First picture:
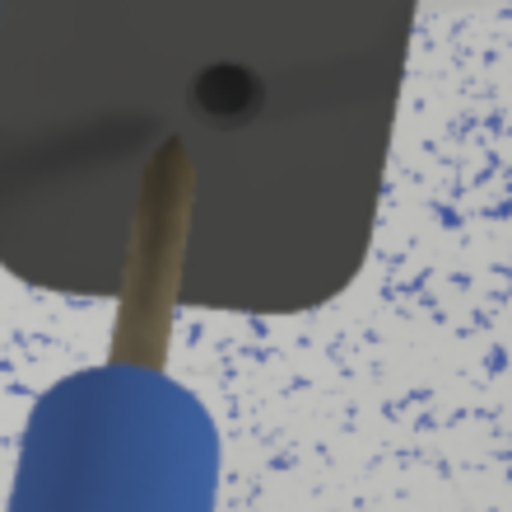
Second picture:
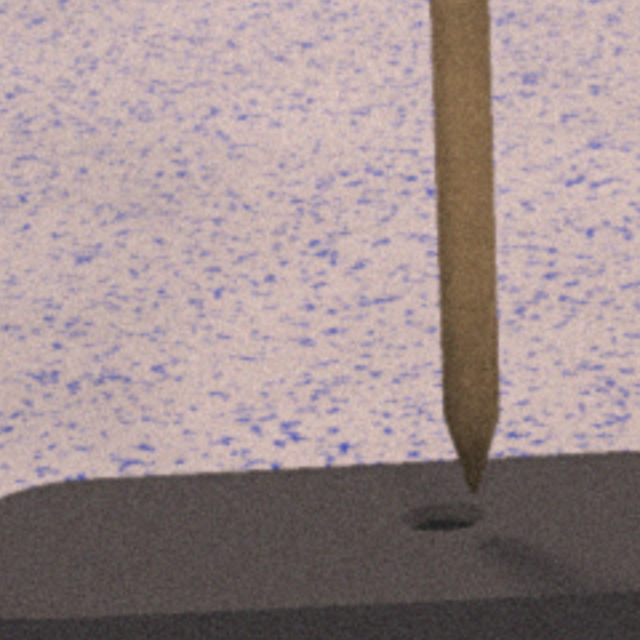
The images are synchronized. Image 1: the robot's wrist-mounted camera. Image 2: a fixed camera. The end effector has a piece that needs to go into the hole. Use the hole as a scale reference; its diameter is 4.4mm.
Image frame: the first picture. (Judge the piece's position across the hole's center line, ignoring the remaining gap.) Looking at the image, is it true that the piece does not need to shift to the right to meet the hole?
No
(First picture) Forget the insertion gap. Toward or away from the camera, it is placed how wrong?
Too far away from the camera
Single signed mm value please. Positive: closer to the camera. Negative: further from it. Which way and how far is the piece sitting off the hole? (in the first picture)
-1.6
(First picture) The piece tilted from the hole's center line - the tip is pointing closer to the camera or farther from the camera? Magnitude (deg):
0°
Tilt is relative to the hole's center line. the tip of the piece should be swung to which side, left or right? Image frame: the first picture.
left
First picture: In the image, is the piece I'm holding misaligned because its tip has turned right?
Yes
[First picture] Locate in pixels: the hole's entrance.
(225, 95)
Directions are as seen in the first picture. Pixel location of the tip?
(175, 136)
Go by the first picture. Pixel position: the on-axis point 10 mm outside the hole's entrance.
(231, 159)
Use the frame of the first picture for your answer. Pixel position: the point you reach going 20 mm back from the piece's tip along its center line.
(151, 277)
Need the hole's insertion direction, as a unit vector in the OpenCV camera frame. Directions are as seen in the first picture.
[-0.02, -0.46, 0.89]
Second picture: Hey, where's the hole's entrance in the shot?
(443, 517)
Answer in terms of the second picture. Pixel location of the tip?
(473, 492)
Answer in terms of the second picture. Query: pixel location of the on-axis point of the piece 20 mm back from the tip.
(466, 225)
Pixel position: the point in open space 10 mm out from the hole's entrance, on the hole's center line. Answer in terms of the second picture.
(434, 382)
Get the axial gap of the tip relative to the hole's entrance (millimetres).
2.9
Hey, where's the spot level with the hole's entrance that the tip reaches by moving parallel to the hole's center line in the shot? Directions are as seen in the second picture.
(476, 531)
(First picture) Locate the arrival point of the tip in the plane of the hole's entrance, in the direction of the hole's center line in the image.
(174, 118)
